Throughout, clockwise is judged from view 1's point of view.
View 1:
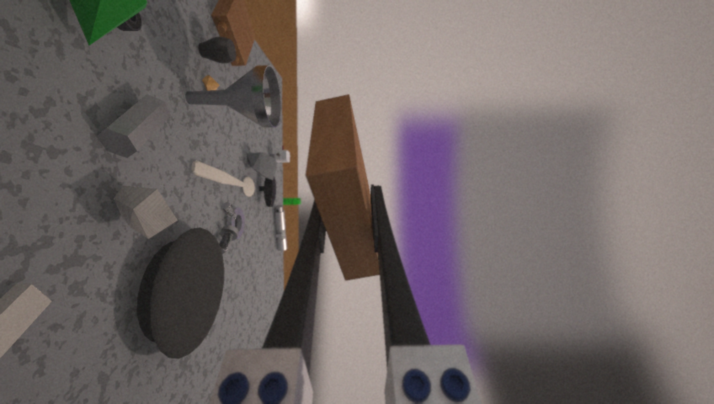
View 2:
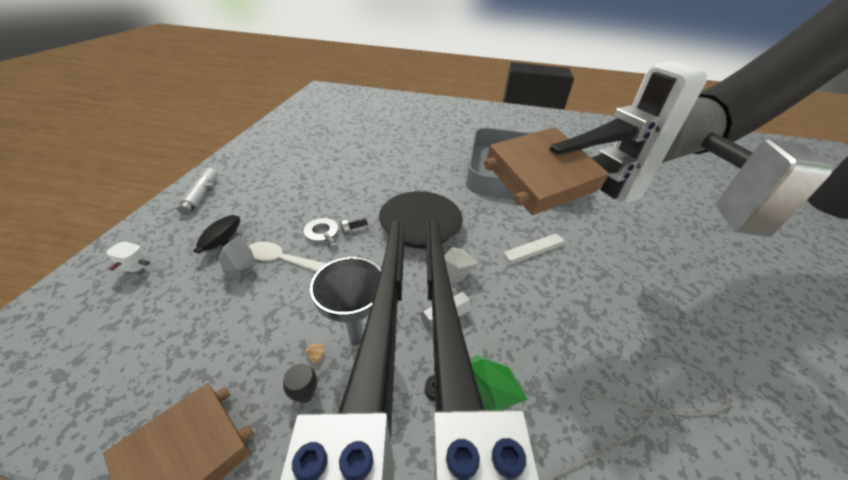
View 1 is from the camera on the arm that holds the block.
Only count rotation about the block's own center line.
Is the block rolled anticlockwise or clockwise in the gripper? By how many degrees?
11° anticlockwise
